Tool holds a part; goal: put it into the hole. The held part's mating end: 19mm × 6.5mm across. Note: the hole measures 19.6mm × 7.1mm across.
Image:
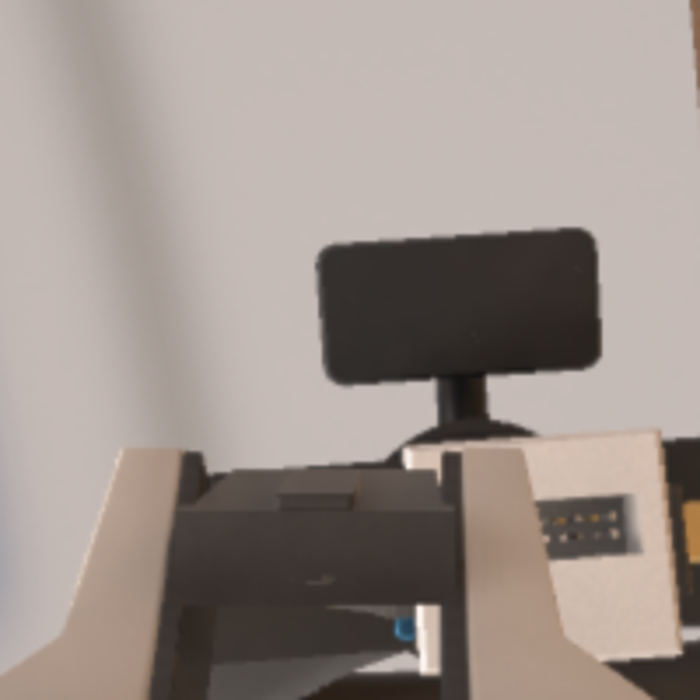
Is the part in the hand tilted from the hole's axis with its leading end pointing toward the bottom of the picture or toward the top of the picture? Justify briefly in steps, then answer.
Leading end at [335, 501]
20 mm back along its center line: [320, 541]
If it were straight, that would be at [318, 494]
The difference has a component of 47.2 px toward the bottom of the picture
At about 12.85 px/mm, that's 47.2 / 12.85 = 3.7 mm
Its back end leans asin(3.7 / 20) = 11° that way, so its leading end points toward the top of the picture
So: up
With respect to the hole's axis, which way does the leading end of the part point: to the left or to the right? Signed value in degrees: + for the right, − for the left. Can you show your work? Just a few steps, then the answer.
Leading end at [335, 501]
20 mm back along its center line: [320, 541]
If it were straight, that would be at [318, 494]
The difference has a component of 1.7 px to the right
At about 12.77 px/mm, that's 1.7 / 12.77 = 0.1 mm
Its back end leans asin(0.1 / 20) = 0° that way
So: 0
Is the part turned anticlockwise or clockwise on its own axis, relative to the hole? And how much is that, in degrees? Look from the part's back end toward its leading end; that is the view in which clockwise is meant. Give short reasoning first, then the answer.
Across its leading end, its midline runs from [235, 501] to [436, 501]
Matched to the hole, that would run from [235, 509] to [435, 494]
So it's rolled about 4° clockwise
So: clockwise, 4°
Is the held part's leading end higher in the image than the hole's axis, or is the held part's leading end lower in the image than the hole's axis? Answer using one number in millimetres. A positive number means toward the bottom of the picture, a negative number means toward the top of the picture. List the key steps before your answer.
Leading end at [335, 501], hole at [555, 529]
Gap along the axis ≈ 24.9 mm
Pushed straight in, it lands at [350, 508]
Its miss has a component of 21.2 px toward the top of the picture
Scale that way ≈ 8.75 px/mm
Offset = 21.2 / 8.75 = 2.4 mm
So: -2.4
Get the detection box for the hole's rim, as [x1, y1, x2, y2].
[467, 492, 643, 567]
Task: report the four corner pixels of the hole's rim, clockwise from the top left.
[467, 505], [637, 492], [643, 554], [472, 567]
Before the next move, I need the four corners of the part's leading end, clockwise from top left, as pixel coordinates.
[235, 467], [436, 467], [436, 535], [235, 535]
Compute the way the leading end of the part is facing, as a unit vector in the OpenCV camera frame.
[0.00, -0.06, 1.00]
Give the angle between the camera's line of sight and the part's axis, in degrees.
10°
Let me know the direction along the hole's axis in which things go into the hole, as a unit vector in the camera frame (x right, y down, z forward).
[0.01, 0.12, 0.99]
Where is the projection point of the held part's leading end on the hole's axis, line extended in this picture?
[585, 527]
